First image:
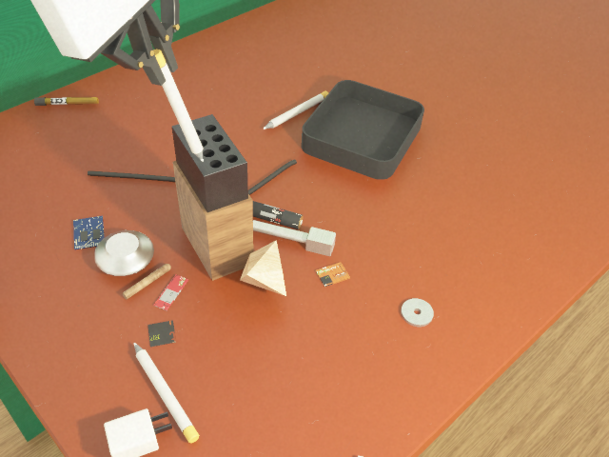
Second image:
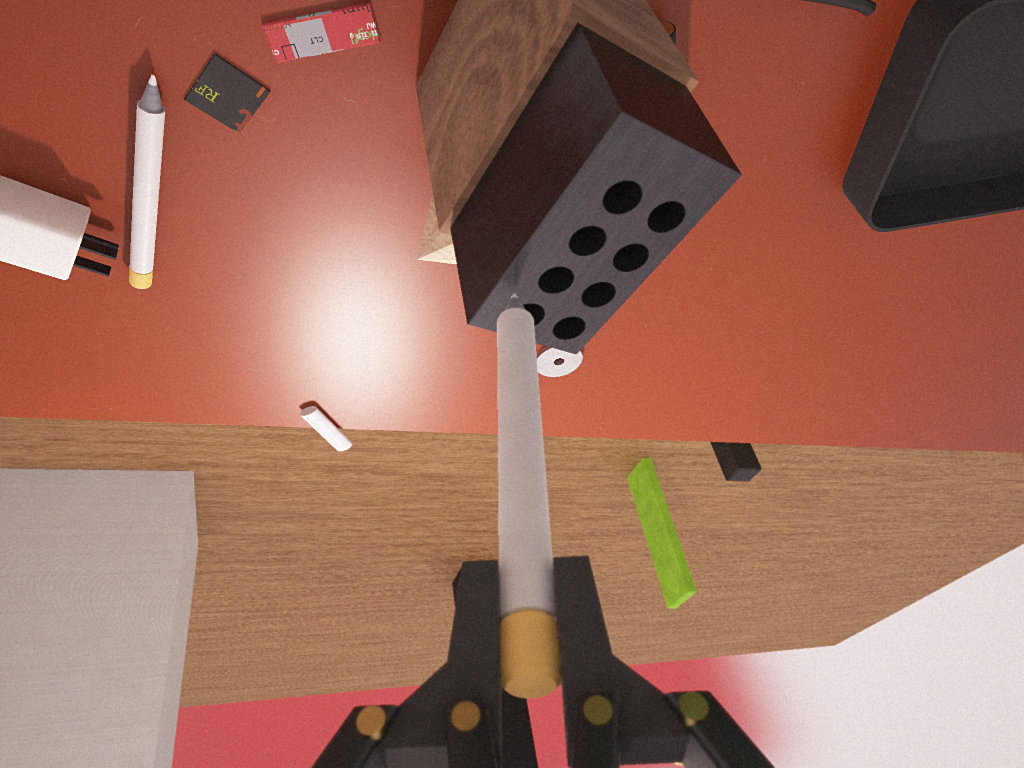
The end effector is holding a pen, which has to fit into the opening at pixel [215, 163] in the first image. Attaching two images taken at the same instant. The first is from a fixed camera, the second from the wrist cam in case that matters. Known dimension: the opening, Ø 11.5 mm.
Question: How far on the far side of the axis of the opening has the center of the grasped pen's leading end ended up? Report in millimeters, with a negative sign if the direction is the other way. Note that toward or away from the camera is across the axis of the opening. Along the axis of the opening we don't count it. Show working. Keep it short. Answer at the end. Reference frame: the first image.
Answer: The first image: leading end at (202, 161), opening at (215, 163)
The second image: leading end at (514, 294), opening at (527, 315)
Let g be the gap along the axis, d the offset away from the first image's camera, and s the offset to the right in the first image
s ≈ -12.2 mm
In the first image it looks 3.4 mm out along the axis: 0.74 g + 0.67 d + 0.01 s = 3.4
In the second image it looks -7.4 mm out along the axis: 0.74 g - 0.31 d + 0.59 s = -7.4
Solving: g = 1.3 mm, d = 3.8 mm
=> 3.8

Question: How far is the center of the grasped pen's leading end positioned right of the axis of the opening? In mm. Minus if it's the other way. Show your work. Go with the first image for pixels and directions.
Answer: Leading end at (202, 161), opening at (215, 163)
Gap along the axis ≈ 1.4 mm
Pushed straight in, it lands at (202, 162)
Its miss has a component of 12.9 px left
Scale that way ≈ 1.06 px/mm
Offset = 12.9 / 1.06 = 12.2 mm
=> -12.2

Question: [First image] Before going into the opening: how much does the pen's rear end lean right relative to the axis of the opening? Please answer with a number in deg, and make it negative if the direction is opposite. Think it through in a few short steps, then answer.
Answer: Leading end at (202, 161)
50 mm back along its center line: (184, 121)
If it were straight, that would be at (198, 119)
The difference has a component of 13.9 px left
At about 1.13 px/mm, that's 13.9 / 1.13 = 12.3 mm
Its rear end leans asin(12.3 / 50) = 14° that way, so its leading end points right
=> -14
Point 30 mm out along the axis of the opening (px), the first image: (213, 139)
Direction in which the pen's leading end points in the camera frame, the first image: [0.20, 0.64, 0.74]
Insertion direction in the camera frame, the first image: [-0.04, 0.67, 0.74]
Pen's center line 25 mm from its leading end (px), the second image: (516, 343)
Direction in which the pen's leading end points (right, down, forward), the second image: [-0.02, -0.65, 0.76]
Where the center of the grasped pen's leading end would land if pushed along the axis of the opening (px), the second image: (513, 291)

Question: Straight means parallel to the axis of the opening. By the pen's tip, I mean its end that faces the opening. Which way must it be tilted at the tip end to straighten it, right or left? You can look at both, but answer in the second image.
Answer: left

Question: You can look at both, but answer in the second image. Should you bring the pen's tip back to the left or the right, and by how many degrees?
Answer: The left, 6°
